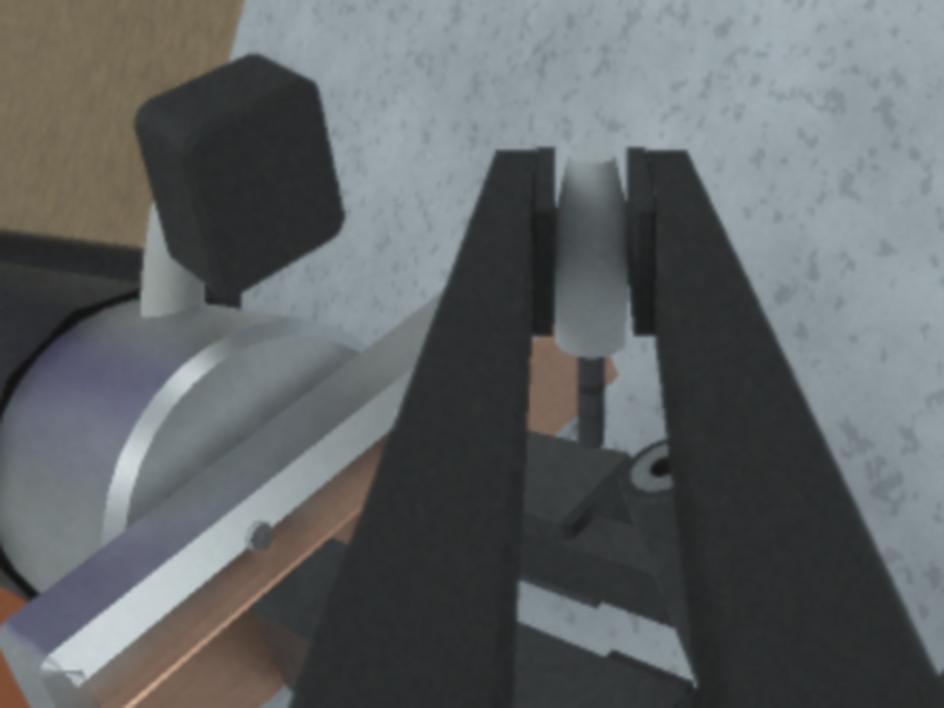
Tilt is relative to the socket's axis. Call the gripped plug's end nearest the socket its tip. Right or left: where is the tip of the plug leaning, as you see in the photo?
left
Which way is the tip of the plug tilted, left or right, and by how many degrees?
Left, 19.4 degrees
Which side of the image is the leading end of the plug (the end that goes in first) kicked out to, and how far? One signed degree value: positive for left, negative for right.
19.4°
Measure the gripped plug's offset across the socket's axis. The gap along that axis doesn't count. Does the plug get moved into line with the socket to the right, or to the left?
right
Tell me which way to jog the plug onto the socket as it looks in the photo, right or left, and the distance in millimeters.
Right, 7.5 millimeters
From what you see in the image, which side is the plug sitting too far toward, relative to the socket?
The left
